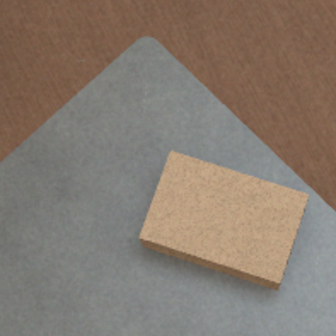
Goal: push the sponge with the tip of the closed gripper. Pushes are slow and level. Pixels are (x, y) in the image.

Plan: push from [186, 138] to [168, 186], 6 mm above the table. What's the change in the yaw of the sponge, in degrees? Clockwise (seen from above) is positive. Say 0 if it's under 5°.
-19
